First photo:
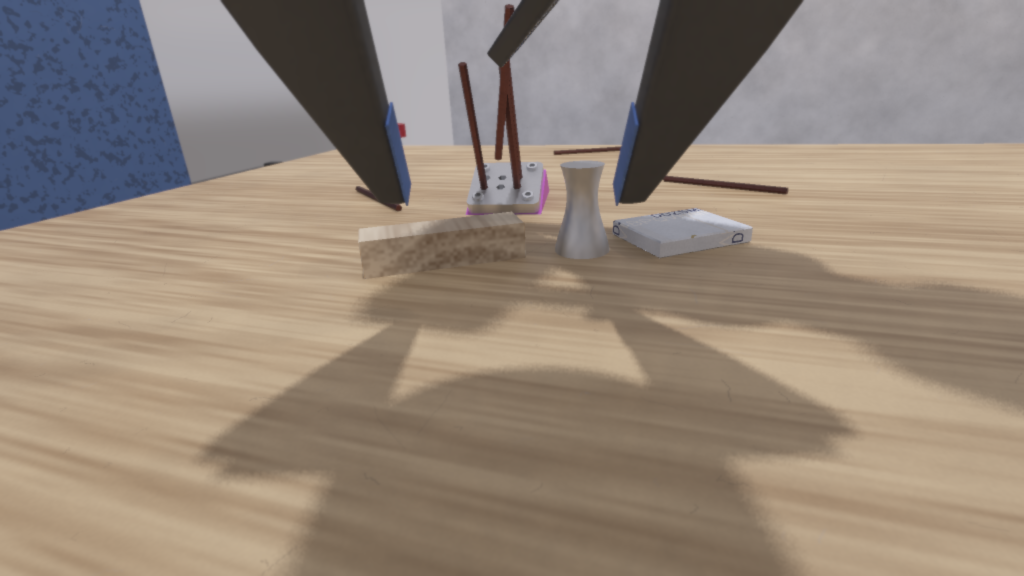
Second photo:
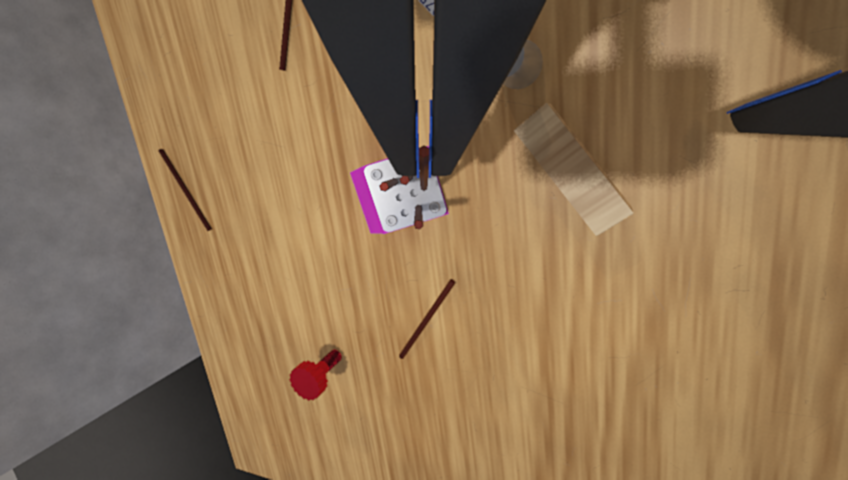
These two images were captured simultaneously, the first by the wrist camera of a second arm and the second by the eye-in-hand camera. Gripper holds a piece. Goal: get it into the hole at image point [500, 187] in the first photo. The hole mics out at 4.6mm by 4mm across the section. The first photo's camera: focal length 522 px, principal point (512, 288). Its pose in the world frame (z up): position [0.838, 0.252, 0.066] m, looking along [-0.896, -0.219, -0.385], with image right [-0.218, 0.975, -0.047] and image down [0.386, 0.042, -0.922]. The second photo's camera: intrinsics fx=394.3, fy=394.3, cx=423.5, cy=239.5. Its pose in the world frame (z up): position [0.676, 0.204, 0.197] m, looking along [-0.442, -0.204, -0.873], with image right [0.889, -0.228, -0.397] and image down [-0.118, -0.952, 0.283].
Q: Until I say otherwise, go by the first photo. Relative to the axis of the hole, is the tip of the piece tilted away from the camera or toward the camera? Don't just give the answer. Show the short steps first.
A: If it were straight, the piece would be seen about 56° from end-on
It's seen about 52° from end-on
Its rear end leans 56 - 52 = 4° toward the camera, so its tip points away from the camera
Answer: away

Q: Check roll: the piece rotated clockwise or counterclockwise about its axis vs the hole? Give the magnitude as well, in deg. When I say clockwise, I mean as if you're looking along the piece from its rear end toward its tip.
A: Unclear from this view: probably between 30° clockwise and 2° counterclockwise. A closer look or another angle would help.

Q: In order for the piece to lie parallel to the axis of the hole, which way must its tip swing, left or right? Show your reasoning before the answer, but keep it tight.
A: Tip at (498, 158)
50 mm back along its center line: (505, 55)
If it were straight, that would be at (482, 51)
The difference has a component of 22.4 px right
At about 2.53 px/mm, that's 22.4 / 2.53 = 8.9 mm
Its rear end leans asin(8.9 / 50) = 10° that way, so its tip points left
Answer: right

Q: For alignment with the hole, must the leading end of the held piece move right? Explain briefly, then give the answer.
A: Tip at (498, 158), hole at (500, 187)
Gap along the axis ≈ 21.1 mm
Pushed straight in, it lands at (503, 194)
Its miss has a component of 1.6 px right
Scale that way ≈ 1.99 px/mm
Offset = 1.6 / 1.99 = 0.8 mm
Answer: no

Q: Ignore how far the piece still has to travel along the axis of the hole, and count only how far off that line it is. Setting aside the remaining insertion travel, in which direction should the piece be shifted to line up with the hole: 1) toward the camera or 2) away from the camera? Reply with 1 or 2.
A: 2

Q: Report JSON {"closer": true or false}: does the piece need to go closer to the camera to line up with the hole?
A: {"closer": false}
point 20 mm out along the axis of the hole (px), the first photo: (495, 153)
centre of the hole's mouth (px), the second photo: (413, 192)
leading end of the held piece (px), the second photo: (423, 187)
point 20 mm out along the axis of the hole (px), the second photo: (413, 195)
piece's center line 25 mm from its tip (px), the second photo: (423, 177)
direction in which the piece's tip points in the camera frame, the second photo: [0.00, 0.02, 1.00]
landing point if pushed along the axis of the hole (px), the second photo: (423, 185)
